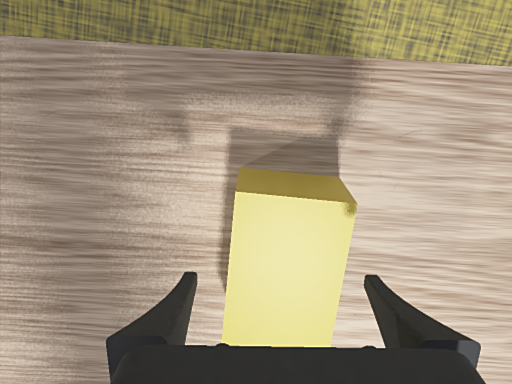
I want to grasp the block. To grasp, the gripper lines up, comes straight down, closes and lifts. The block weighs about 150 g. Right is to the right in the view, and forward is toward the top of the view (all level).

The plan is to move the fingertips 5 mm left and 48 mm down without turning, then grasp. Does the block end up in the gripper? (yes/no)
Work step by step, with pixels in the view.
Open fingertips: (201, 227) and (329, 229)
Their height above the table: 24 mm
Way in: a finger hits the block at (337, 249).
Answer: no

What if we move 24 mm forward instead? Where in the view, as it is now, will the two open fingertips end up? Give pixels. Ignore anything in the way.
(194, 218) and (369, 221)

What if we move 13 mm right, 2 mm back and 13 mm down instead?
(233, 267) and (387, 269)

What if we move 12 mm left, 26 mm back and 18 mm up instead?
(158, 369) and (335, 372)

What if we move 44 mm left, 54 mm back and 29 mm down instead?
(120, 345) and (249, 347)

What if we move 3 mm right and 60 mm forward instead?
(197, 114) and (387, 117)

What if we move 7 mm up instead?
(194, 287) and (368, 290)

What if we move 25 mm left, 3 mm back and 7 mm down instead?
(135, 275) and (293, 277)
